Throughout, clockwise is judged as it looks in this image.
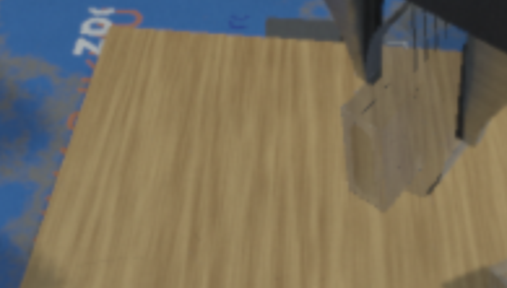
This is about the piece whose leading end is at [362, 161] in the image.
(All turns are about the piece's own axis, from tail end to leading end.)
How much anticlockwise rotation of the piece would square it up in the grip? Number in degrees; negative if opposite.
-5

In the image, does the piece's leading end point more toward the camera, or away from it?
Toward

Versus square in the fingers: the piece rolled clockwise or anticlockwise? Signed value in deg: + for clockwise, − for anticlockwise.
-5
